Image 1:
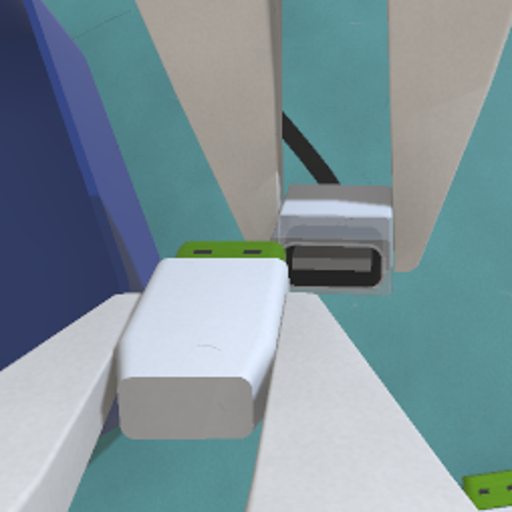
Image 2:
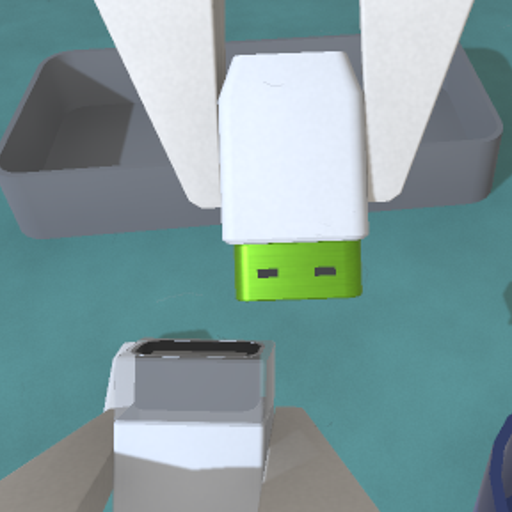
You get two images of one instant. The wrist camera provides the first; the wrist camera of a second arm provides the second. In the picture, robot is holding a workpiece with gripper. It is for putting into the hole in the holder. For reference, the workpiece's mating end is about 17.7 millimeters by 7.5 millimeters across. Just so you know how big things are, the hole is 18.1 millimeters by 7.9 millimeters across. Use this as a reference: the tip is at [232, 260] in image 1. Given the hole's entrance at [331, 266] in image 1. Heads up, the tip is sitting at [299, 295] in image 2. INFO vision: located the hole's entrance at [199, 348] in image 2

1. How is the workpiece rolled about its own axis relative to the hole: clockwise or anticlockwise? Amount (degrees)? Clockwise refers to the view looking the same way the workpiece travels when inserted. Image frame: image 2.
0 degrees
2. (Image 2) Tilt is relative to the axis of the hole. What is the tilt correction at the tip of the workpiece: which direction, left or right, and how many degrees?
Left, 3°
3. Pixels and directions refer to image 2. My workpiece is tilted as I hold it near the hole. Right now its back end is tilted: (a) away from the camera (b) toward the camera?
a
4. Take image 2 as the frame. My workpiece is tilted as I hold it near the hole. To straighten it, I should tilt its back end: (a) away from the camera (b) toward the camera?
b
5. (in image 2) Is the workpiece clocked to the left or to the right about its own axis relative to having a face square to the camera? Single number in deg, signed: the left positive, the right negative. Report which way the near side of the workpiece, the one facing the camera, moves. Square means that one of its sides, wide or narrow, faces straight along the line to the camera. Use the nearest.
5
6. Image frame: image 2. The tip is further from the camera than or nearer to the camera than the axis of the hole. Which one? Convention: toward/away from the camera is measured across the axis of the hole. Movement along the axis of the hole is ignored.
nearer
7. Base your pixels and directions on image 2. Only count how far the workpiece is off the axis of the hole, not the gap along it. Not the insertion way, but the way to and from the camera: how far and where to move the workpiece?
8.1 mm farther from the camera
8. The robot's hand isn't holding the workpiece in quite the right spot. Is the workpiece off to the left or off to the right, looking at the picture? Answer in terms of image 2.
It's off to the right.
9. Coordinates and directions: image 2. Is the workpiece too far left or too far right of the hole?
right
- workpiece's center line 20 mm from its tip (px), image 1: [208, 336]
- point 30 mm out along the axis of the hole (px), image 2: [202, 149]
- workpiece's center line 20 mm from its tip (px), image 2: [295, 154]
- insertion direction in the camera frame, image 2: [-0.02, 1.00, 0.00]
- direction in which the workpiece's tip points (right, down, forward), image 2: [0.04, 1.00, -0.03]
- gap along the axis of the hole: 9.3 mm
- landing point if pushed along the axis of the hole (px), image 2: [298, 361]
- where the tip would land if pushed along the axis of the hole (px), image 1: [243, 235]
